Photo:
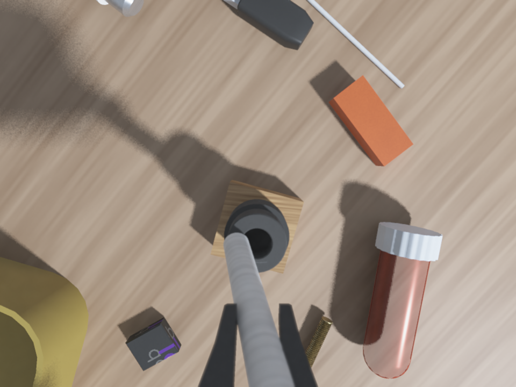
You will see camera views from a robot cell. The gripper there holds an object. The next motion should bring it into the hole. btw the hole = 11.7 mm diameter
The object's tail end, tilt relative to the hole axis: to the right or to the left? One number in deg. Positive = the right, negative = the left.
+10
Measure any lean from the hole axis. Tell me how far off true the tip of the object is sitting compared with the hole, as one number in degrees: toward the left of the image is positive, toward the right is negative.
10°
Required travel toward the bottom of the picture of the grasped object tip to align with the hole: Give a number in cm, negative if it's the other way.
0.0
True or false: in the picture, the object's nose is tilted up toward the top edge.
True
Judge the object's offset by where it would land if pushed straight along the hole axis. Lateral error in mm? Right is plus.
-8 mm
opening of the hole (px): (256, 243)
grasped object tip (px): (236, 244)
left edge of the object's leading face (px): (223, 245)
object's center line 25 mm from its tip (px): (246, 284)
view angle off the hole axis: 14°
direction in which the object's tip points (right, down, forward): [-0.18, -0.37, 0.91]
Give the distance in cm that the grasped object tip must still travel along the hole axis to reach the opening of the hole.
Hard to tell from nearly end-on: probably 0 to 1 cm. A look from the side would help.
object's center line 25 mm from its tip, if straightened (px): (230, 264)
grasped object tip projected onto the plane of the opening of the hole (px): (236, 242)
